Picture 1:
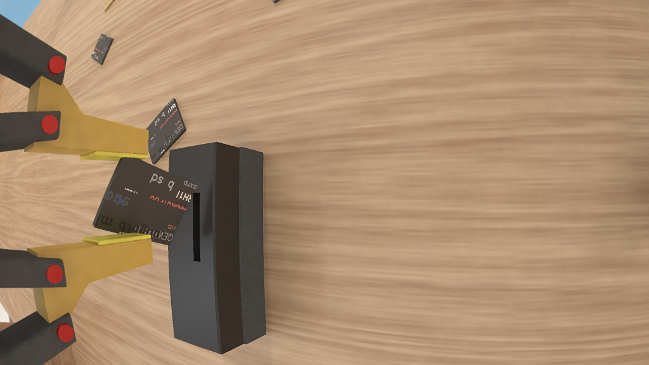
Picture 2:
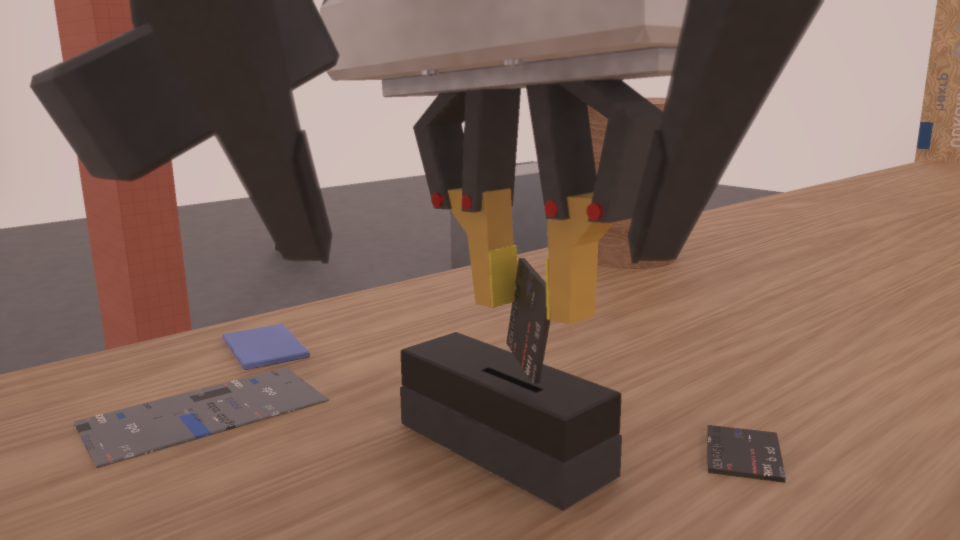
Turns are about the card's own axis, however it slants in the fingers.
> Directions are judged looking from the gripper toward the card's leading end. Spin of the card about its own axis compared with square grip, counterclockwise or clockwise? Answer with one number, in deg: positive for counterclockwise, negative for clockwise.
-24
